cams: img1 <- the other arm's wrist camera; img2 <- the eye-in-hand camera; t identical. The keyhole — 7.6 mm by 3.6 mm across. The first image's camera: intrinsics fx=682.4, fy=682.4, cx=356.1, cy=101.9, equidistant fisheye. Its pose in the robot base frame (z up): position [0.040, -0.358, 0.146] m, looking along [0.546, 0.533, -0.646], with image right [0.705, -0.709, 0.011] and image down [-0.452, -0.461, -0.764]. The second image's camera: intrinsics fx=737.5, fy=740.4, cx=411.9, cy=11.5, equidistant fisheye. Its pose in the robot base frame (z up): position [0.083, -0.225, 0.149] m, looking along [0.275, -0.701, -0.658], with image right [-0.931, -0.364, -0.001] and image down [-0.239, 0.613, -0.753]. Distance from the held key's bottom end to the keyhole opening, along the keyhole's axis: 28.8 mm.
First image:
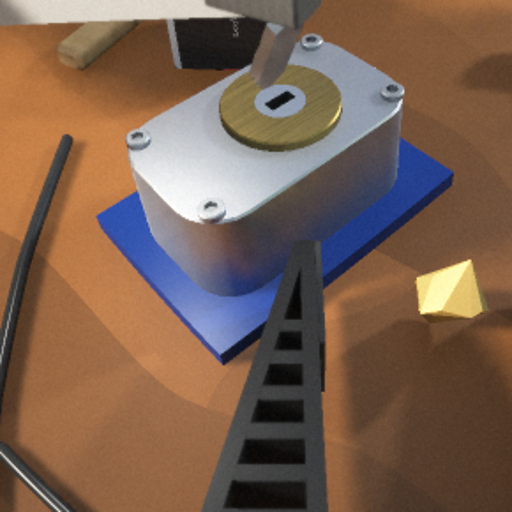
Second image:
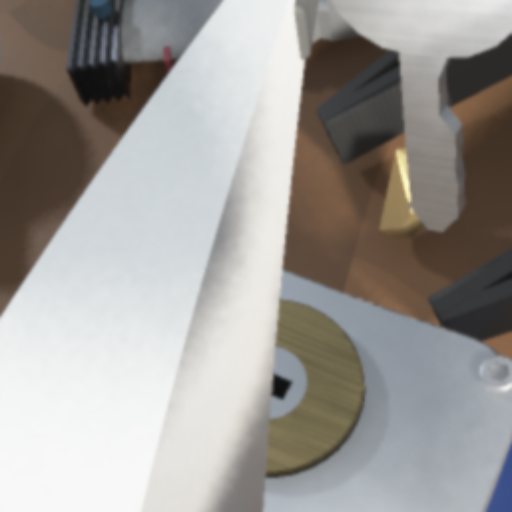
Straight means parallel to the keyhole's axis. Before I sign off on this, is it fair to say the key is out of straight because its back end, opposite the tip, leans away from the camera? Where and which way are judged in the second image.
Yes

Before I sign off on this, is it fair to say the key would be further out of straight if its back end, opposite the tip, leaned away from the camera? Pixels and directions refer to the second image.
Yes

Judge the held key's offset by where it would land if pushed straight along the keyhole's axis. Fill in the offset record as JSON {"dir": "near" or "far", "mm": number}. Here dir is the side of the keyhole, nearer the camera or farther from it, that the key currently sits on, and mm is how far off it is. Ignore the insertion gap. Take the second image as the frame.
{"dir": "far", "mm": 6.7}

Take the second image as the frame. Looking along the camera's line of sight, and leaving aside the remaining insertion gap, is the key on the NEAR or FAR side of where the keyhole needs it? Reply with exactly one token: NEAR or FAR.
FAR
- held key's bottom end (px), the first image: (262, 83)
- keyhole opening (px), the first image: (280, 100)
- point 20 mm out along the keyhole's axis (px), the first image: (275, 34)
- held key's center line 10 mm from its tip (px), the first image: (276, 45)
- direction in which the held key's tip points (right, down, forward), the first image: [-0.35, 0.65, 0.67]
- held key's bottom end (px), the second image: (439, 224)
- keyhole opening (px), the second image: (266, 381)
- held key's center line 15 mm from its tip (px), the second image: (434, 126)
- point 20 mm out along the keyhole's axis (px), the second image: (242, 331)
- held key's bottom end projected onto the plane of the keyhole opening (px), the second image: (434, 316)
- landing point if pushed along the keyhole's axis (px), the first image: (272, 187)

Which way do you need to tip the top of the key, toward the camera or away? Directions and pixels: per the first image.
away

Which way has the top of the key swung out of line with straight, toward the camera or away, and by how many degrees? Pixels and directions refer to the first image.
Toward the camera, 8.6°
